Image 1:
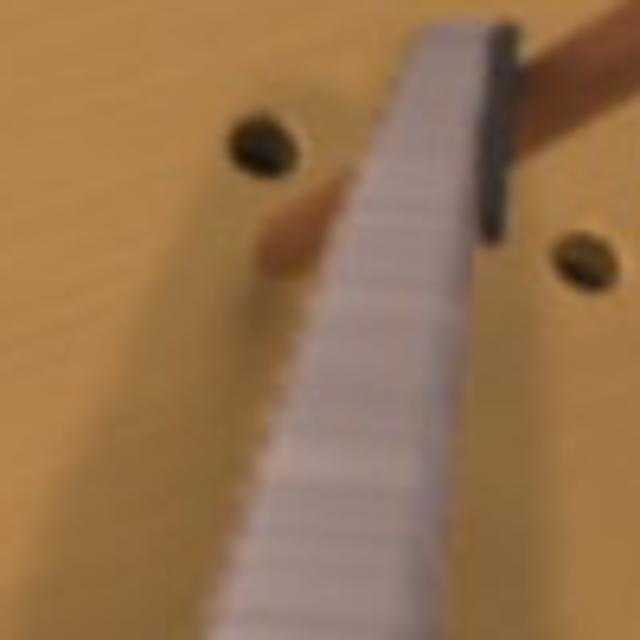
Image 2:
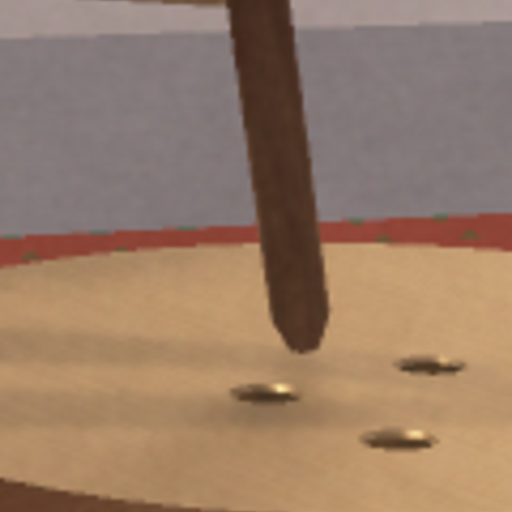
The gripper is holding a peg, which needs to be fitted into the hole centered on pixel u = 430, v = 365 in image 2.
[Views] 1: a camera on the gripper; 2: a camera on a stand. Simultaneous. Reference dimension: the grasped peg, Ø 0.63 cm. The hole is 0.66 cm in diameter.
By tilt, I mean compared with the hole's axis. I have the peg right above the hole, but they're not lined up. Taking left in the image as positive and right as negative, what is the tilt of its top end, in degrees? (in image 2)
7°
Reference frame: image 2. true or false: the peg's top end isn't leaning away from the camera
true
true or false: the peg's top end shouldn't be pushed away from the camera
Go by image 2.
false
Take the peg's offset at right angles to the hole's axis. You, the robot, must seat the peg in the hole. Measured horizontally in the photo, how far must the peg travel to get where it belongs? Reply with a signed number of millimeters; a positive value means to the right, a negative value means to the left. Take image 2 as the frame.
+13 mm
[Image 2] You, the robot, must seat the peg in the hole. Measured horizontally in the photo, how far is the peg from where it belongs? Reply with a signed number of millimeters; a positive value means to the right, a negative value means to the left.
-13 mm
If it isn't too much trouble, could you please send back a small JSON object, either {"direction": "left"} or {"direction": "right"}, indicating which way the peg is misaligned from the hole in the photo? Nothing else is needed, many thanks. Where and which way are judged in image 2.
{"direction": "left"}
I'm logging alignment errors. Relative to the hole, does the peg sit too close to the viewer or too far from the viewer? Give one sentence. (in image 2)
It sits too close to the viewer.
